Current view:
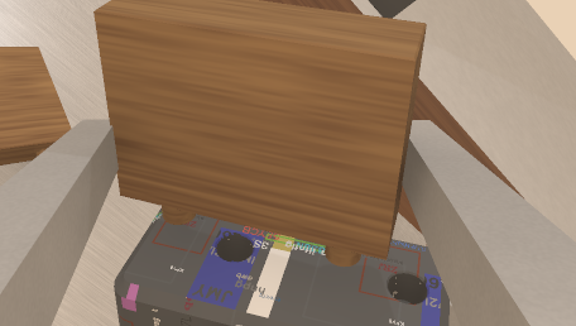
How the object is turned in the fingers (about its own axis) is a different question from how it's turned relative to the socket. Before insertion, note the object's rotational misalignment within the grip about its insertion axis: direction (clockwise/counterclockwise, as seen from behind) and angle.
Clockwise, 20°

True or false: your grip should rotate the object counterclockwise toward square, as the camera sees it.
True

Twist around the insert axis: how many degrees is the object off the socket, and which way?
3°, clockwise

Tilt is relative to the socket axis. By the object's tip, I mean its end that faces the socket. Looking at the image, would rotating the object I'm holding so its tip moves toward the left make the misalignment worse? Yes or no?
No

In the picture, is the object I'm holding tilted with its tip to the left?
No

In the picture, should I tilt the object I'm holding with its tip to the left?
Yes

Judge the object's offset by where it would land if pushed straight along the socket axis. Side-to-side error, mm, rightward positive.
-14.9 mm

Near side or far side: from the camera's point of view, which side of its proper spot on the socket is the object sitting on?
Far side

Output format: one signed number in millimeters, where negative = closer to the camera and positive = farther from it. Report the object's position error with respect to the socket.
5.0

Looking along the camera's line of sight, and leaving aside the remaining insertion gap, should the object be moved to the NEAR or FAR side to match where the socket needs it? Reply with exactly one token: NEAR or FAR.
NEAR
